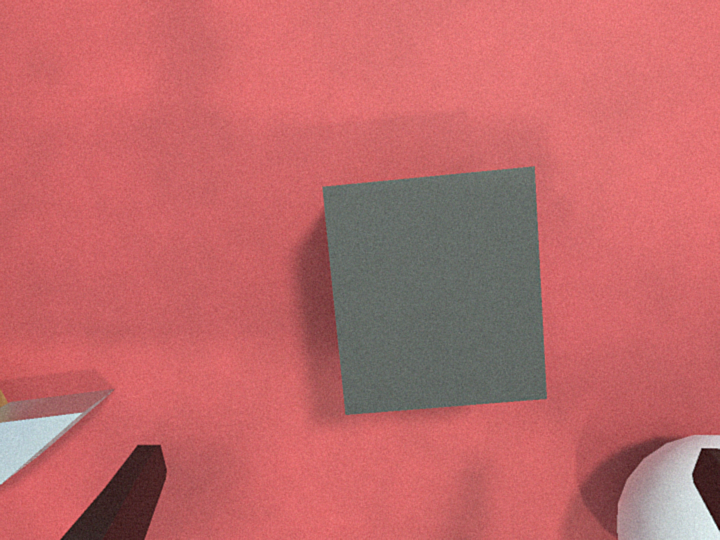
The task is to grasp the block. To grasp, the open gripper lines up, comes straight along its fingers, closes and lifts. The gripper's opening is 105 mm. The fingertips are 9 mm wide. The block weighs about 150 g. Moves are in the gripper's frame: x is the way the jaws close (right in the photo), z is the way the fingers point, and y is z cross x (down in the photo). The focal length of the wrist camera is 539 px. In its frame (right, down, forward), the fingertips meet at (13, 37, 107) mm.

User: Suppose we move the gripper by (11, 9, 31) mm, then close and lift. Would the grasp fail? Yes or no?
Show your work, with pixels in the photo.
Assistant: Open fingertips: (251, 389) and (664, 390)
Their height above the table: 57 mm
Way in: clear.
Between the pads: nothing. They close 5 mm short of it.
Answer: Yes
